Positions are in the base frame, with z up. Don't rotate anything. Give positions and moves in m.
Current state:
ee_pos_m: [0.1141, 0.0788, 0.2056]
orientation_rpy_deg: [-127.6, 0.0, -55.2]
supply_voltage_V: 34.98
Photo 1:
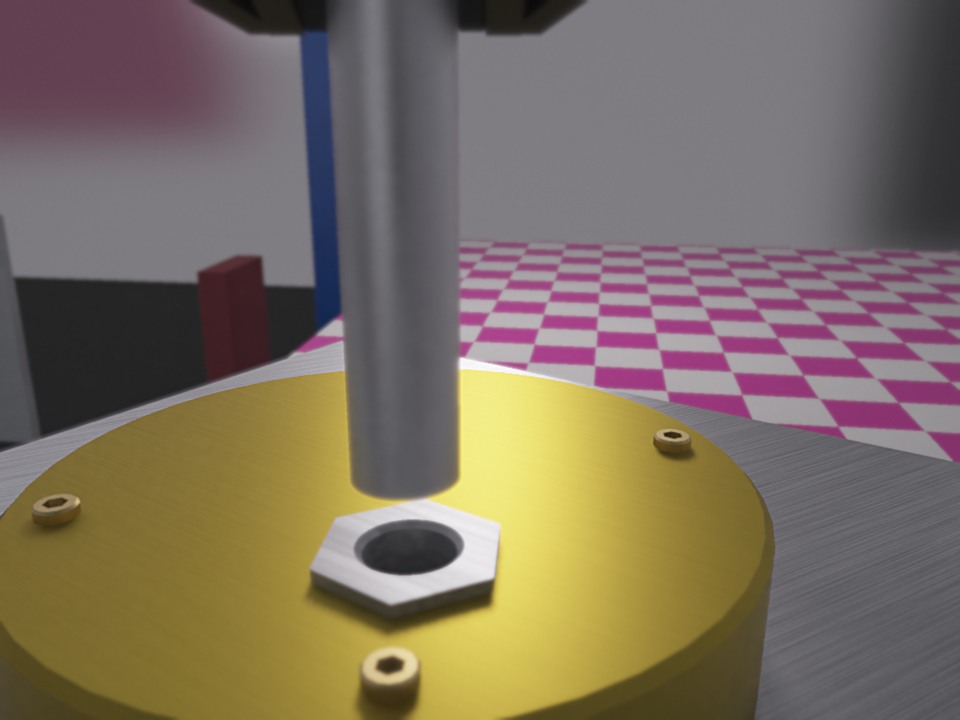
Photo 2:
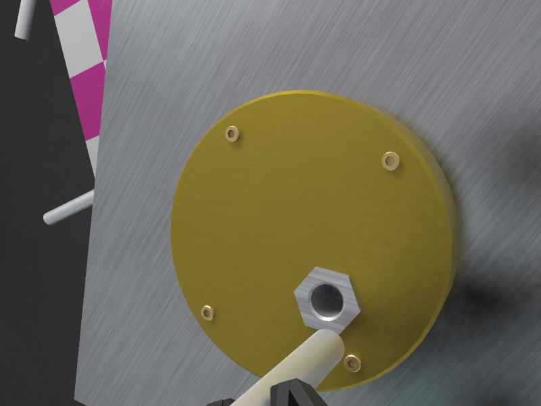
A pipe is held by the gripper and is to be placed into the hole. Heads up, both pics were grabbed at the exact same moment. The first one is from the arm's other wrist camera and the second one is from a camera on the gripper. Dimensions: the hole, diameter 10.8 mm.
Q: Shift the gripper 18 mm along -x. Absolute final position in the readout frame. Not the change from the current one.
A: [0.0961, 0.0788, 0.2056]
